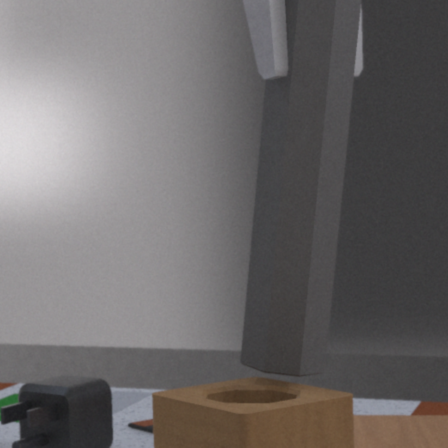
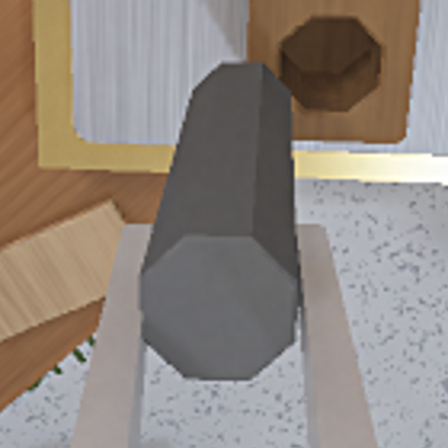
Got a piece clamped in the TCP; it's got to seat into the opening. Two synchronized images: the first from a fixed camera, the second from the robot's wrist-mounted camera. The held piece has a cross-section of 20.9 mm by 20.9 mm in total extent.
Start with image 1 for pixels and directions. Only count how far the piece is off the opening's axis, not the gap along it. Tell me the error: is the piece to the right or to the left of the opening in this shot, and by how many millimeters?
To the right, 7.9 millimeters
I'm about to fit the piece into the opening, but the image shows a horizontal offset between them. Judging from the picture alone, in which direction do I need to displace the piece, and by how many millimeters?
Left, 7.9 mm.
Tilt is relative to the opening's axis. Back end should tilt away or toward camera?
away
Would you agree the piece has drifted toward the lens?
No
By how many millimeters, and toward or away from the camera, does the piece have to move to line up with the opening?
19.0 mm toward the camera.
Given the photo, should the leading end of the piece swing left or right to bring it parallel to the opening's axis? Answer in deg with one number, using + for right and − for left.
7
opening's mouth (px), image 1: (250, 393)
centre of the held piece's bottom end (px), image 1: (282, 365)
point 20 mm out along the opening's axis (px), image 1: (247, 310)
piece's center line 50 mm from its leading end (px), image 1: (300, 169)
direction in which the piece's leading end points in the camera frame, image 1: [-0.07, 0.99, 0.12]
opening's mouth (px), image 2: (330, 67)
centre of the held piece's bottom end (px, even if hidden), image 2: (241, 109)
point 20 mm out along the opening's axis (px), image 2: (337, 105)
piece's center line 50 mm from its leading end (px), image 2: (232, 188)
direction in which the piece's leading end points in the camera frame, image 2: [0.05, -0.29, 0.96]
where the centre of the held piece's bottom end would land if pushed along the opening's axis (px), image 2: (241, 102)
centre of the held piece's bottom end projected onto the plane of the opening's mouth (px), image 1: (282, 379)
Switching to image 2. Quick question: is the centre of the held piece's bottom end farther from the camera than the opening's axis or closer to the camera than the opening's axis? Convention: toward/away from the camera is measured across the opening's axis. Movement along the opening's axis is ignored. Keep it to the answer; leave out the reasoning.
farther
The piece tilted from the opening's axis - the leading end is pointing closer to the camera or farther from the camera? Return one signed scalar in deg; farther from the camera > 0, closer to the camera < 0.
8
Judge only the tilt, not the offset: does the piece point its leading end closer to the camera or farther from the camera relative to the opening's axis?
farther
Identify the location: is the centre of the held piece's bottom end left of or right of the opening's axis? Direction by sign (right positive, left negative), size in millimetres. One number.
-19.5
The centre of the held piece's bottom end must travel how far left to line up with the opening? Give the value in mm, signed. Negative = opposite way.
-19.5
